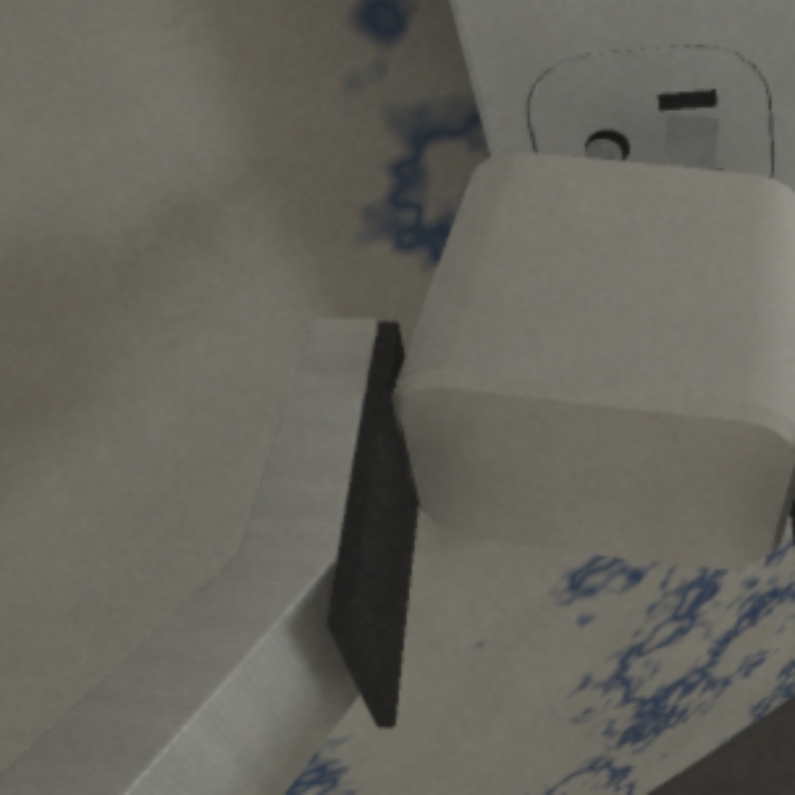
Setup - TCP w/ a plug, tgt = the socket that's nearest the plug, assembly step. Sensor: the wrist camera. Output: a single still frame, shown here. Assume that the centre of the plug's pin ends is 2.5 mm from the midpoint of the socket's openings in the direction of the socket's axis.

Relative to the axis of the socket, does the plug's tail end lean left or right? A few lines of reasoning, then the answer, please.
Leading end at (650, 156)
50 mm back along its center line: (595, 478)
If it were straight, that would be at (642, 483)
The difference has a component of 47.5 px left
At about 10.72 px/mm, that's 47.5 / 10.72 = 4.4 mm
Its tail end leans asin(4.4 / 50) = 5° that way, so its leading end points right
Answer: left
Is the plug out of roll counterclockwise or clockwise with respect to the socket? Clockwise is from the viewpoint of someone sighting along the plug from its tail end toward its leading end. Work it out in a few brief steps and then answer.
Across its leading end, its midline runs from (586, 150) to (714, 162)
Matched to the socket, that would run from (587, 158) to (714, 154)
So it's rolled about 9° clockwise
Answer: clockwise
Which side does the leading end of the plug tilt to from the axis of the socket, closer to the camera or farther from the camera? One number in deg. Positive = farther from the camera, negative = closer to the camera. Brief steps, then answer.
If it were straight, the plug would be seen about 37° from end-on
It's seen about 37° from end-on
Its tail end leans 37 - 37 = 0°
Answer: 0
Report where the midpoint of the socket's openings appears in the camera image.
(652, 144)
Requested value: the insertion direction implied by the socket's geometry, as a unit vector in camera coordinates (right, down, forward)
[0.06, -0.72, 0.69]
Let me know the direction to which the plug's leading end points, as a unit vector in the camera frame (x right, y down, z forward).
[0.15, -0.71, 0.69]
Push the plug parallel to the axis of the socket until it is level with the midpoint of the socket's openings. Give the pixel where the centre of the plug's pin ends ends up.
(650, 144)
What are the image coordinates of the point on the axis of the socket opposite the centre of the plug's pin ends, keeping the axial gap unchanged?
(652, 155)
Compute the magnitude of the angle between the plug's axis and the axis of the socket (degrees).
5 deg
